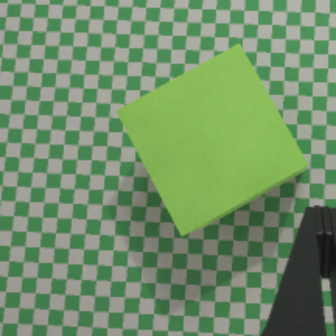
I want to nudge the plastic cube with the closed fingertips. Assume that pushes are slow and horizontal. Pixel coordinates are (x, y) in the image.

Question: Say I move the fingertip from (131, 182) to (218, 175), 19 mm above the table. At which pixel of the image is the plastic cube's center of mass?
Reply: (221, 145)

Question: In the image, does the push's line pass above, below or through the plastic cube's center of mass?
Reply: Below it

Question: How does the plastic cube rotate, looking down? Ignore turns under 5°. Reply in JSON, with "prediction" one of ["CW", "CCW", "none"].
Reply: {"prediction": "CCW"}
